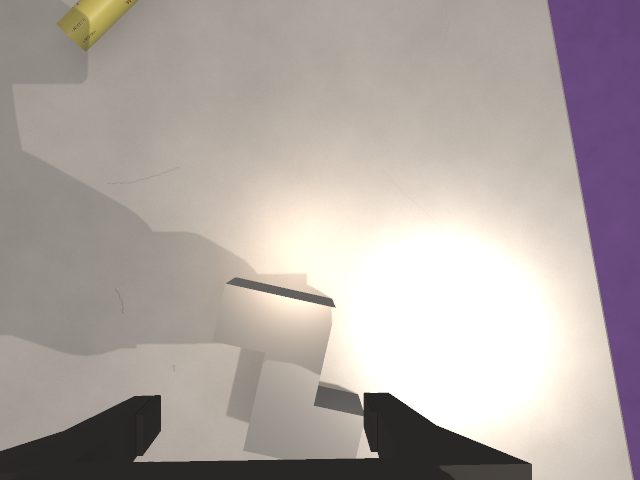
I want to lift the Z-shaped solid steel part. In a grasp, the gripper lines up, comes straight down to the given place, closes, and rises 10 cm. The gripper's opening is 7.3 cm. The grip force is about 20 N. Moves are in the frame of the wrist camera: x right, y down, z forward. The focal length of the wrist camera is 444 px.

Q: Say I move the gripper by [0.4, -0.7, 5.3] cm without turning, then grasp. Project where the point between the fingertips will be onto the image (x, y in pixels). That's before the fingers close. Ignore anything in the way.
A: [285, 355]

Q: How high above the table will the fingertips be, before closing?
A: 1.2 cm

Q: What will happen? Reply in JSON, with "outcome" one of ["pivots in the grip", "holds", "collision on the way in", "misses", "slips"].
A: {"outcome": "holds"}
